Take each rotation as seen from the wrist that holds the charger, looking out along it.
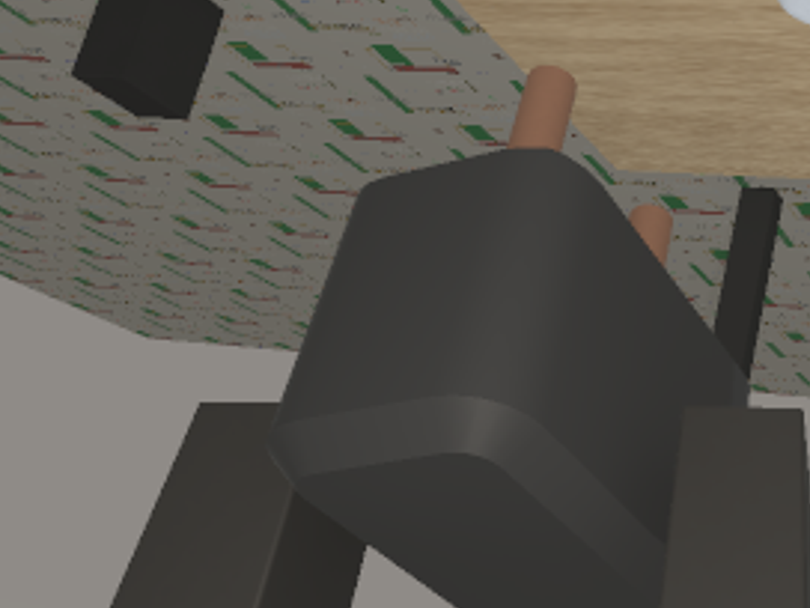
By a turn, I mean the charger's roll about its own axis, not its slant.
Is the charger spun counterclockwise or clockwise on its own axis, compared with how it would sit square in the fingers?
Counterclockwise
